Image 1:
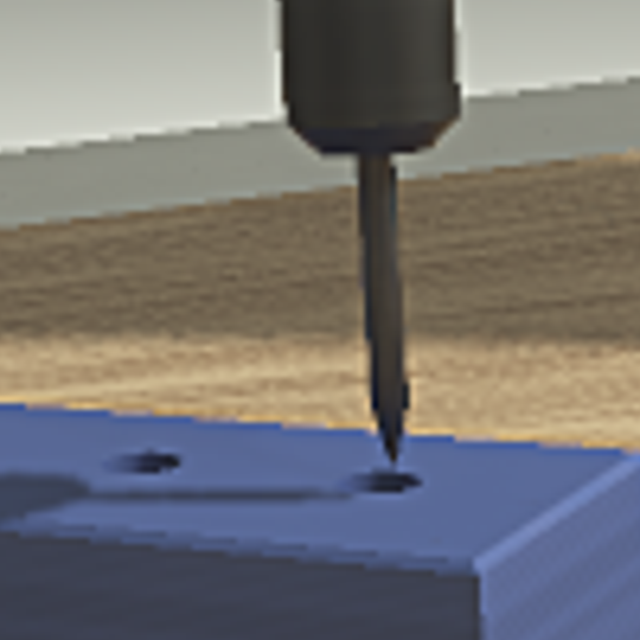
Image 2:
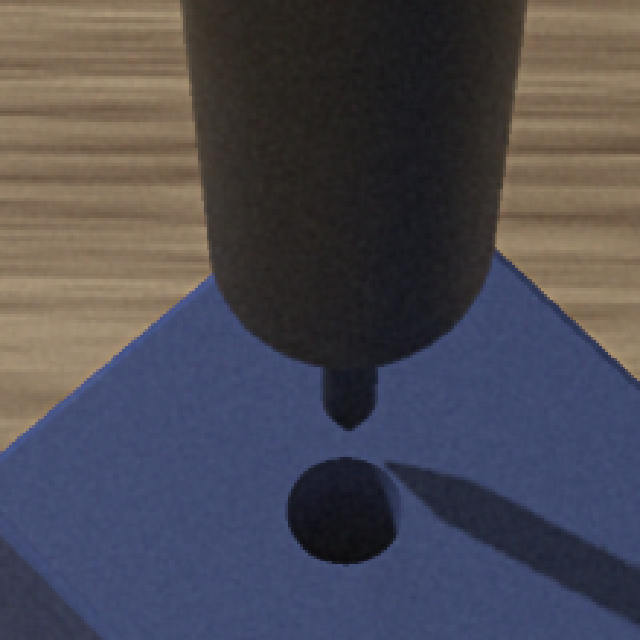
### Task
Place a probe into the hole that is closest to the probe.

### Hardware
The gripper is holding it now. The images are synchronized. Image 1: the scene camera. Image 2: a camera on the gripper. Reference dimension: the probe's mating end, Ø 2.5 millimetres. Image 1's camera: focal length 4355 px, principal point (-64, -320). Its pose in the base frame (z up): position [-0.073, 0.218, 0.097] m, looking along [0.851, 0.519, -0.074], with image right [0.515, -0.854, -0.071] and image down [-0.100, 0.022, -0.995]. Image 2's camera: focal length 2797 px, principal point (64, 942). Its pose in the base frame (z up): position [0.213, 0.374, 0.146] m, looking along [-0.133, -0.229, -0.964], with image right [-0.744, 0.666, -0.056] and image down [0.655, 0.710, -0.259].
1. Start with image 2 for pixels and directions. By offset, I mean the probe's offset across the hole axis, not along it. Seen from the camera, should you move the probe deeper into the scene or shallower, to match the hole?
Shallower

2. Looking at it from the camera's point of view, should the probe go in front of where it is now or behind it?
front

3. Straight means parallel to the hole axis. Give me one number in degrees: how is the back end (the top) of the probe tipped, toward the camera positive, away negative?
+5°

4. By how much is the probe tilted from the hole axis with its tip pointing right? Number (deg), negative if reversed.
2

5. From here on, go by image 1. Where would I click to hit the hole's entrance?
(378, 482)

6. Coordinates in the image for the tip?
(393, 463)

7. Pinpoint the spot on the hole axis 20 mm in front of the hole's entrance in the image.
(358, 172)

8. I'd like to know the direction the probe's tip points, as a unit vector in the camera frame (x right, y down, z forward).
[0.06, 1.00, -0.03]

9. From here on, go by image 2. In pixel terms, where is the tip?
(349, 427)

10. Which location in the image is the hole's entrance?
(344, 510)

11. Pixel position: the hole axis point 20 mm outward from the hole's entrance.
(365, 306)

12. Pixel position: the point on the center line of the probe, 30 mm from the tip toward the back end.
(352, 135)

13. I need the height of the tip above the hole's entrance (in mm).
2.0 mm

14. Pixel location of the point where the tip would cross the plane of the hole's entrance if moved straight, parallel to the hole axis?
(347, 446)

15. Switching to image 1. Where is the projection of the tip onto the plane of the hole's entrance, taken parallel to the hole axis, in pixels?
(395, 494)

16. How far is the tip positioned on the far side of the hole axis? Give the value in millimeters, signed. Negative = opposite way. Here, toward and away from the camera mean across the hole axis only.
-3.1

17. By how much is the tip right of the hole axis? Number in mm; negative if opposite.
1.0

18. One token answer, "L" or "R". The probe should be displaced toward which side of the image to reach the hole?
L
